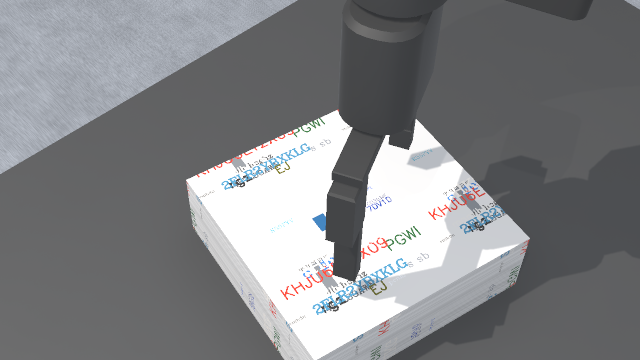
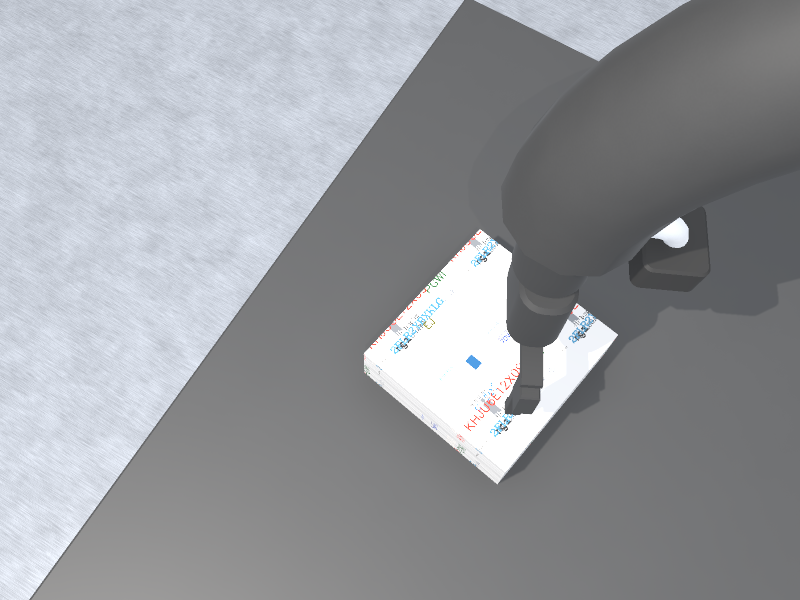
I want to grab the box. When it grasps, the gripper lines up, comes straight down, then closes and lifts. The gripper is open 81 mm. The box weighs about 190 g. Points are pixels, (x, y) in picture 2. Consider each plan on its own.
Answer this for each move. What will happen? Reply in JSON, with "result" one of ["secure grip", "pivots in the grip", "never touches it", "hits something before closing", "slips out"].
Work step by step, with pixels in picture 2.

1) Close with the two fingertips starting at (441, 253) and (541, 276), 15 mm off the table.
Way in: clear.
The fingers overlap it by 29 mm from their tips.
They meet a corner or a slope.
That's too steep for friction to hold.
Answer: {"result": "slips out"}

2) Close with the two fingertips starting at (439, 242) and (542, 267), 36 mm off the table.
Way in: clear.
The fingers overlap it by 8 mm from their tips.
They meet a corner or a slope.
That's too steep for friction to hold.
Answer: {"result": "slips out"}
